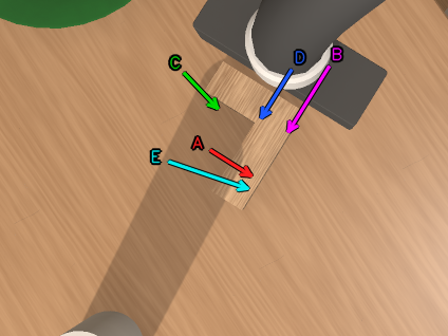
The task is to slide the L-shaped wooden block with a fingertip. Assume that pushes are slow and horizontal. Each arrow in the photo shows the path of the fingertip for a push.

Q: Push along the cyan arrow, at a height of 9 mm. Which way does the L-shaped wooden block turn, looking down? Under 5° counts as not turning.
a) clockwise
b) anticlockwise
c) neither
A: b
